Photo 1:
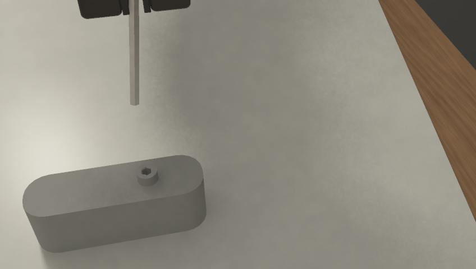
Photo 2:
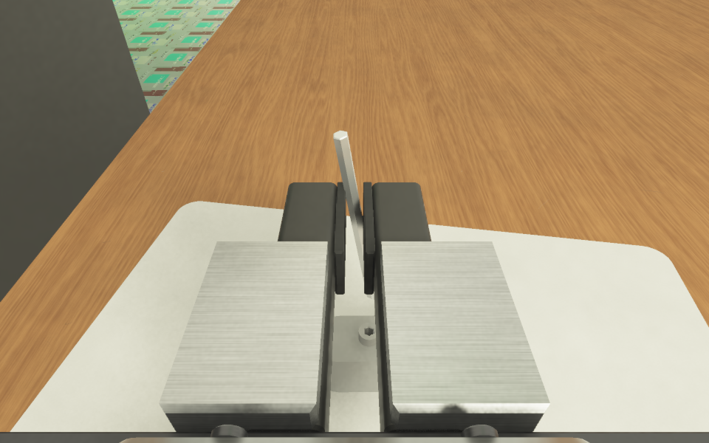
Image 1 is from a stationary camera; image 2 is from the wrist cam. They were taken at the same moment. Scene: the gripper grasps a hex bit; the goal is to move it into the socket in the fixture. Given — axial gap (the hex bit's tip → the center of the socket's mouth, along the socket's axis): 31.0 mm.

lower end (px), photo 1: (134,103)
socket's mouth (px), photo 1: (146,170)
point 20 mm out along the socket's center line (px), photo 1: (140,135)
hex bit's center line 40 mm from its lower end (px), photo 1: (133,4)
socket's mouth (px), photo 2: (368,331)
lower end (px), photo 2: (371,294)
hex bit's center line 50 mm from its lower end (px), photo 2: (351,194)
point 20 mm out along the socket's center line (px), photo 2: (370,300)
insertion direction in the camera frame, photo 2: [0.00, 0.76, 0.64]
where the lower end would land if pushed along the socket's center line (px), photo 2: (369,344)
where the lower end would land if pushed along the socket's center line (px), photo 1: (145,160)
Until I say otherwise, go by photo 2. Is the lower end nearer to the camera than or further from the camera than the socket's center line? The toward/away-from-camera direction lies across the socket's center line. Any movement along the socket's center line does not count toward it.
nearer
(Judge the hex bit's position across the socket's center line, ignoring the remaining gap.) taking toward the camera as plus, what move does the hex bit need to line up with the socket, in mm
-6 mm
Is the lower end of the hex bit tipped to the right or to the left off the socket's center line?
right
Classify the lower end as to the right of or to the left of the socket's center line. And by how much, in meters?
right, 0.001 m
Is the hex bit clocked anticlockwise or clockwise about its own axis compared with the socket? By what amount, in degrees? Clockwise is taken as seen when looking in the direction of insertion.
Can't tell exactly from this view: somewhere between 9° clockwise and 22° anticlockwise. I'd look again from closer, or from another side.
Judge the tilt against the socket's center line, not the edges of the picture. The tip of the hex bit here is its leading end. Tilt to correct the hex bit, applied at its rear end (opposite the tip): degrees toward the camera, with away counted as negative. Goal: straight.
-7°
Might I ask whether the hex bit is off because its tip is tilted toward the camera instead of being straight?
No
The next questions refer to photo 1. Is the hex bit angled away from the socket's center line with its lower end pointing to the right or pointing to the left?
left
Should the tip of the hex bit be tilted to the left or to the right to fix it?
The tip should be tilted to the right.
